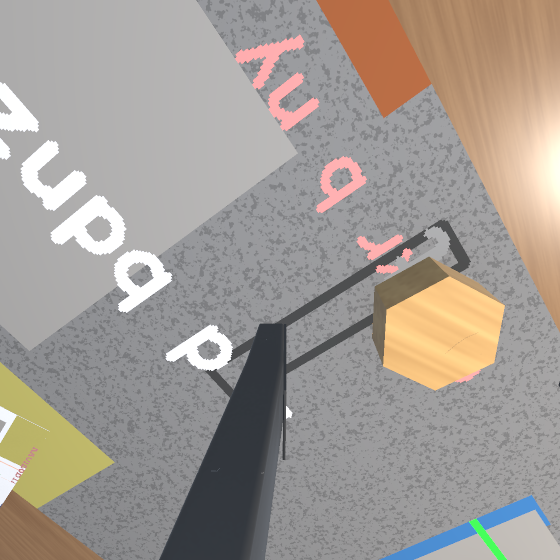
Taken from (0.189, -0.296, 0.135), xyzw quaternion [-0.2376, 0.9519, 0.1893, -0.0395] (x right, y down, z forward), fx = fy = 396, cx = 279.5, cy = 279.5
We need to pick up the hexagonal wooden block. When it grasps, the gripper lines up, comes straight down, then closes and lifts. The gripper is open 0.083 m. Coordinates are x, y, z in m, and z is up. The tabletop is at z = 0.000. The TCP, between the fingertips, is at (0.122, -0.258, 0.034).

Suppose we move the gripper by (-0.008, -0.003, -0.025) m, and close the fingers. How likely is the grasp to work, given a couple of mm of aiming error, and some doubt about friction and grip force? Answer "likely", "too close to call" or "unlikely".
likely

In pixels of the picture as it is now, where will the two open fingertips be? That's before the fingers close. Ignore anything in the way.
(309, 317) and (544, 320)

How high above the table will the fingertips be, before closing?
0.009 m

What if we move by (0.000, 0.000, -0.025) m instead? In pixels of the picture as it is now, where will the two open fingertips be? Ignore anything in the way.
(286, 315) and (521, 318)
